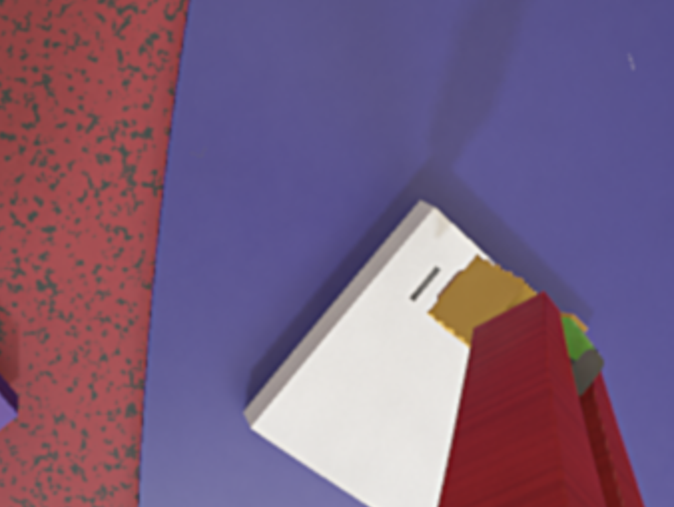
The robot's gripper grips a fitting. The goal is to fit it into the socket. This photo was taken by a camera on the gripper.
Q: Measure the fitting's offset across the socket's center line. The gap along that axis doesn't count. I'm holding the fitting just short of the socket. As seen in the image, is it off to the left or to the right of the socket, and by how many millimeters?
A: To the right, 2.2 mm
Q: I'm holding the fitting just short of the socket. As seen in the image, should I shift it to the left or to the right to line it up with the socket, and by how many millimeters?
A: To the left, 2.2 mm
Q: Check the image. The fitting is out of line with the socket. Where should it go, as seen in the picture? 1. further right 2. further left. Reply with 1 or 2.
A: 2
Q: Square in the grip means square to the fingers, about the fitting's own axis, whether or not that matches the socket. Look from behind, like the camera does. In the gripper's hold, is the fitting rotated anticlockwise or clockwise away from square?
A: It's rotated anticlockwise by 6 degrees.
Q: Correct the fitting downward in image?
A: Yes
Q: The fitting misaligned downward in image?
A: No
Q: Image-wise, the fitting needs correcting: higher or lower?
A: Lower
